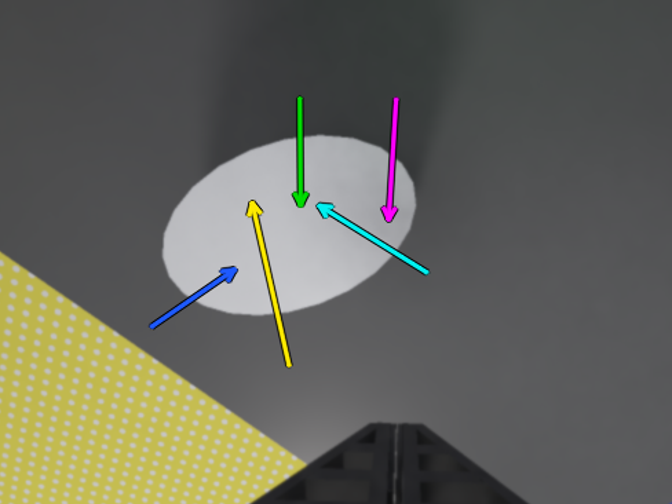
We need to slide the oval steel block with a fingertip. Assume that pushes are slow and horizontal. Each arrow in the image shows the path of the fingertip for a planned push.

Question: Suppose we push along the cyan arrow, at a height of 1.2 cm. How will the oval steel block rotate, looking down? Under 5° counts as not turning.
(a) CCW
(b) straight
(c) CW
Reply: a
